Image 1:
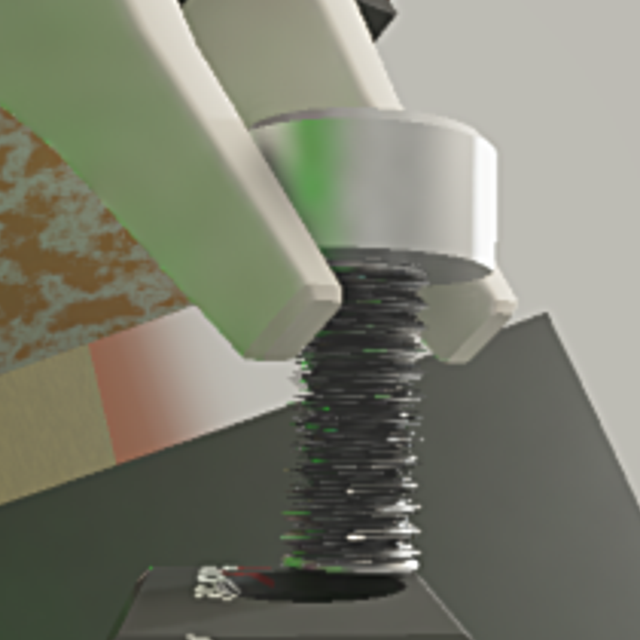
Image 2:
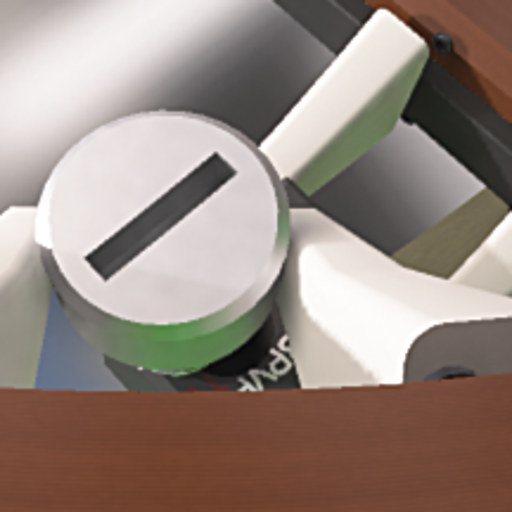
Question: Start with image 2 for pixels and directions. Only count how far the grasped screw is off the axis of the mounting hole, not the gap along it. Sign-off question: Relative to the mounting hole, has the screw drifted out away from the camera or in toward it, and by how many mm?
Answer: In toward the camera, 2.8 mm

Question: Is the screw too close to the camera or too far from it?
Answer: Too close

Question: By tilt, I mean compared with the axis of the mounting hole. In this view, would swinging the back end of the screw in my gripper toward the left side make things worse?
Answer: Yes

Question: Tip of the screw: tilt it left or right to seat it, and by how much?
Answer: Left by 4°

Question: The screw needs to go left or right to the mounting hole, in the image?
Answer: Right

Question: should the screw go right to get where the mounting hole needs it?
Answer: yes
